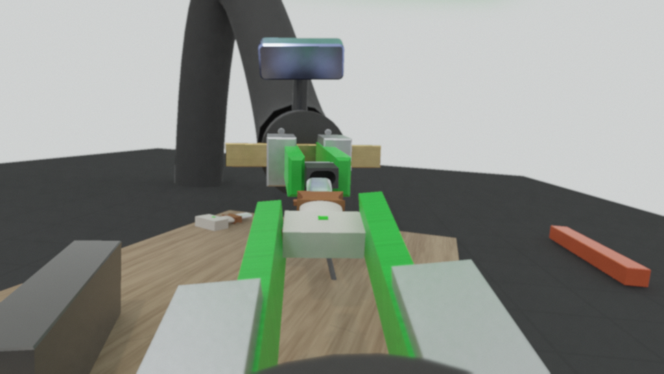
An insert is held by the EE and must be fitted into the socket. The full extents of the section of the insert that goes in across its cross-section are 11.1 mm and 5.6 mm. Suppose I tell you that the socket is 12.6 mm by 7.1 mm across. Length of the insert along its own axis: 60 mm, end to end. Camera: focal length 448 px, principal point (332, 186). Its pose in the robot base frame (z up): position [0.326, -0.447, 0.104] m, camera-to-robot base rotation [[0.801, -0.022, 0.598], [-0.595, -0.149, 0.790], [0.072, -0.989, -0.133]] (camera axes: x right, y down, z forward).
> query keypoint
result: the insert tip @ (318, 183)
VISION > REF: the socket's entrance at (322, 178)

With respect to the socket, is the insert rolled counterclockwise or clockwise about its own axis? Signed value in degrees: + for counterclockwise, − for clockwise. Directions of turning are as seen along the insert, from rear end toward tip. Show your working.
Across its tip, its midline runs from (307, 183) to (330, 183)
Matched to the socket, that would run from (307, 183) to (330, 183)
So it's rolled about 0°
Final answer: 0

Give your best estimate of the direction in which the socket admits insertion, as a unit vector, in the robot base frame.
[0.48, 0.88, 0.04]

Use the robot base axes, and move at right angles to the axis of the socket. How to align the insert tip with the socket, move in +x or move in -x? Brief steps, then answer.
Move right ≈ 3.1 mm, along [0.87, -0.48, 0.08]
Move down in the image ≈ -0.6 mm, along [0.08, -0.01, -1.00]
x: 3.1 × 0.87 + -0.6 × 0.08 = 2.6 mm
Final answer: +x

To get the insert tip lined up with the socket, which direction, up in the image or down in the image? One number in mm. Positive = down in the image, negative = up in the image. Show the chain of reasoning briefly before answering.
Tip at (318, 183), socket at (322, 178)
Gap along the axis ≈ 11.2 mm
Pushed straight in, it lands at (316, 179)
Its miss has a component of 1.2 px down in the image
Scale that way ≈ 2.07 px/mm
Offset = 1.2 / 2.07 = 0.6 mm
Final answer: -0.6

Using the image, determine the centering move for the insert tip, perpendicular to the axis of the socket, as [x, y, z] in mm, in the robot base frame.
[2.6, -1.5, 0.8]

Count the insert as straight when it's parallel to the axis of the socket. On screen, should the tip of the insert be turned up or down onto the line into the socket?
down

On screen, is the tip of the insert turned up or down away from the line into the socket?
up

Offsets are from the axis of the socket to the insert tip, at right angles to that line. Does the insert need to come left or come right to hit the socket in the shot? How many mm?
Right, 3.1 mm

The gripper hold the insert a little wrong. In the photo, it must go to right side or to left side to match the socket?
Right side

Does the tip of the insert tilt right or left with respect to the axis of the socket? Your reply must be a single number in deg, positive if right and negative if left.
4

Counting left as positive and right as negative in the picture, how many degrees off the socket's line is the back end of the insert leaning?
4°

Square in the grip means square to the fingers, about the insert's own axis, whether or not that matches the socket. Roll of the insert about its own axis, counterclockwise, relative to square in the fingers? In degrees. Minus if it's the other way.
-6
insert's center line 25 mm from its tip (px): (320, 204)
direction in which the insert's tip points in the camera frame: [-0.06, -0.35, 0.94]
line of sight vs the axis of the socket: 11 degrees
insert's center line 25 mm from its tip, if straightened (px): (325, 194)
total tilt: 11 degrees
